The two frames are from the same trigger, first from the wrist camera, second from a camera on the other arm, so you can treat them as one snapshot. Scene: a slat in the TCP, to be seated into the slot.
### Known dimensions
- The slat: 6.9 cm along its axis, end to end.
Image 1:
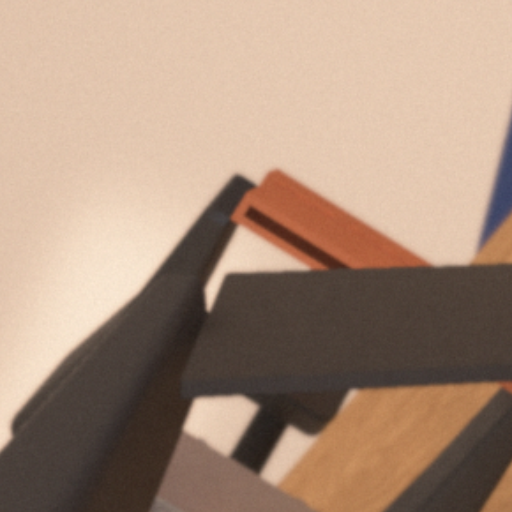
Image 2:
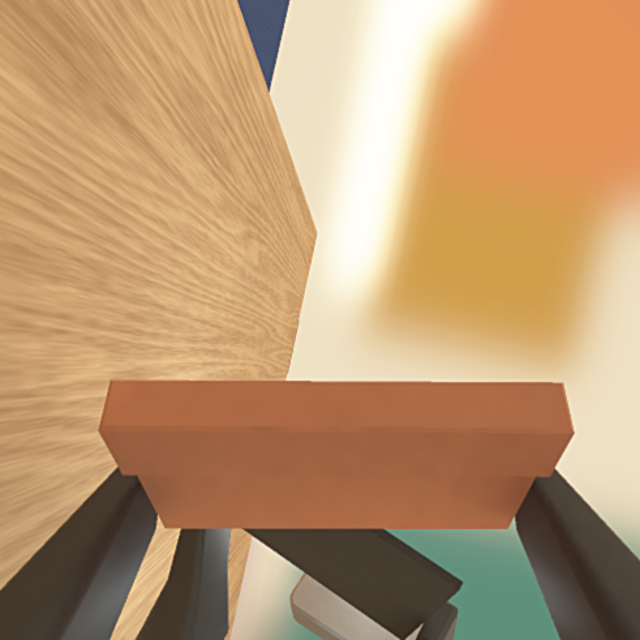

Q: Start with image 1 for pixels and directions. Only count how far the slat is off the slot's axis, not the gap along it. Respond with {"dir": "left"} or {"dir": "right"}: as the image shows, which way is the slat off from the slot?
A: {"dir": "right"}
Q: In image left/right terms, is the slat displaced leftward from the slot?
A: No
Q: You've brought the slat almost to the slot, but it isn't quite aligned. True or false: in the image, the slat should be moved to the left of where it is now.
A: True
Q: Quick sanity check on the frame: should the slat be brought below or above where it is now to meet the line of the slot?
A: Below
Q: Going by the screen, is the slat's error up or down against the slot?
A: The error is up on the screen.
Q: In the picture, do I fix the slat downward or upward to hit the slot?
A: Fix it downward in the picture.
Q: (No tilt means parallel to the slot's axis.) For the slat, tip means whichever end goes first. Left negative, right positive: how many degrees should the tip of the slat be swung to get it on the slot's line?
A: 7°
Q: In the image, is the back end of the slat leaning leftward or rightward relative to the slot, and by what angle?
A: Rightward, 7°
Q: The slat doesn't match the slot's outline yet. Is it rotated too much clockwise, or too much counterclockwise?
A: It's rotated too much counterclockwise.
